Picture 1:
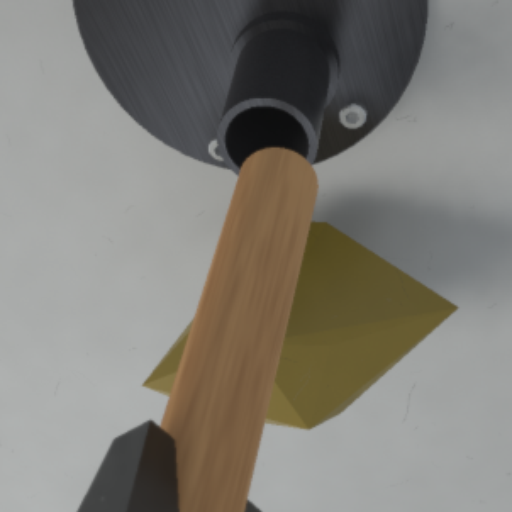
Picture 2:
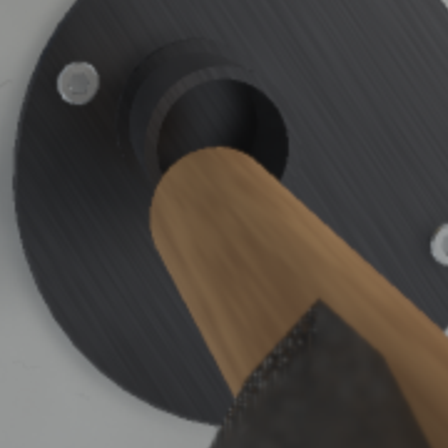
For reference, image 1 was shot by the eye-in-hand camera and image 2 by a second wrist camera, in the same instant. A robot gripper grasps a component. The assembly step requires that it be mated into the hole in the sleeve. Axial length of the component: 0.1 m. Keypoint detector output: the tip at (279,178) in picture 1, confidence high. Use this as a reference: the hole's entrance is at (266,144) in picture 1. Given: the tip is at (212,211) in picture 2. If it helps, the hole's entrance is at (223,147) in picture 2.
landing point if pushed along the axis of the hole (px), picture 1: (290,129)
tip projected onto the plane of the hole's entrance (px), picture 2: (195,188)
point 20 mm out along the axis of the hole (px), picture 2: (248,171)

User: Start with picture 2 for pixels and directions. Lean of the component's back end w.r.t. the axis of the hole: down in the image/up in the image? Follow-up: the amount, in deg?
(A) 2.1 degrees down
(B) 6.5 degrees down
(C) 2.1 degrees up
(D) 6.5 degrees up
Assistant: A

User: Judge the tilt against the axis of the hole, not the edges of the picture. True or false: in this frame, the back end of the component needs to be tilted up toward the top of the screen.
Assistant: True
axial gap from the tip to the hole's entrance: 16.3 mm

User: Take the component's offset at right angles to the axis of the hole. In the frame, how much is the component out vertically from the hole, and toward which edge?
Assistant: 5.5 mm, toward the bottom edge

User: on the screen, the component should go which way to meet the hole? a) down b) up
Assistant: b
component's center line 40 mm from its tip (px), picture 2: (289,311)

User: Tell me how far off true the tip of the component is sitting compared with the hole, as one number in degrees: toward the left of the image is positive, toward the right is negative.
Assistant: 2.2°
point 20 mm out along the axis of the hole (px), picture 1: (252,204)

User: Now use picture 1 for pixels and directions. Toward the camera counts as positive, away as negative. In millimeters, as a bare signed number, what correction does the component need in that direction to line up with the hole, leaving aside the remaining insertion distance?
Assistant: -5.3

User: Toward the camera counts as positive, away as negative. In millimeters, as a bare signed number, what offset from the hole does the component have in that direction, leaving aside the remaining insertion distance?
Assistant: 5.3
